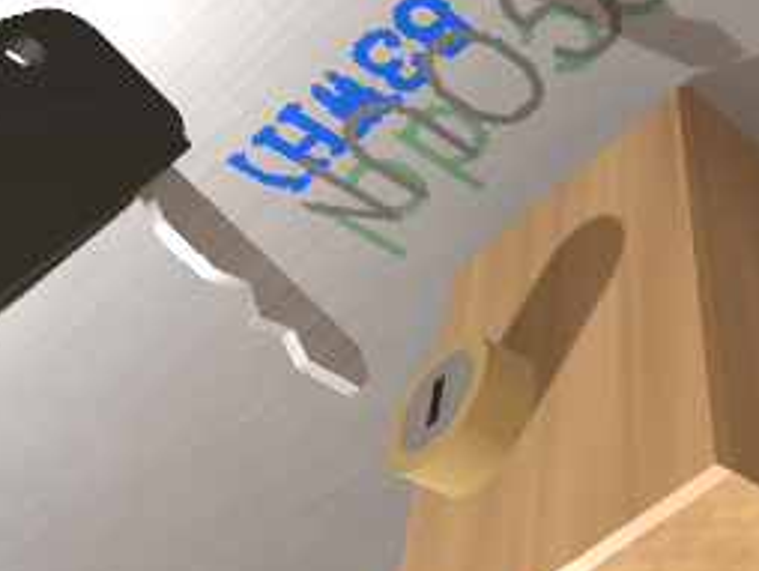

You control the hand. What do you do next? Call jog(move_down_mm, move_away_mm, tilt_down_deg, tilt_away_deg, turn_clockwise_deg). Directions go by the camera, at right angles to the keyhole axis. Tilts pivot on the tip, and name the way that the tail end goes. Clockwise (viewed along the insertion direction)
jog(-2.3, 2.1, 17, -14, 1)
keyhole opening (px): (436, 400)
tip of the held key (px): (359, 387)
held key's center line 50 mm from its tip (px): (8, 51)
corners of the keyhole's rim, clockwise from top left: (434, 381), (446, 372), (438, 420), (426, 430)
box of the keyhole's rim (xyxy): [426, 372, 446, 430]
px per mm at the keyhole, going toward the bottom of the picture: 9.1
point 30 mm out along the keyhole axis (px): (199, 285)
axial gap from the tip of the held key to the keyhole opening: 10 mm
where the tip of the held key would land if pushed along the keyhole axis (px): (432, 421)
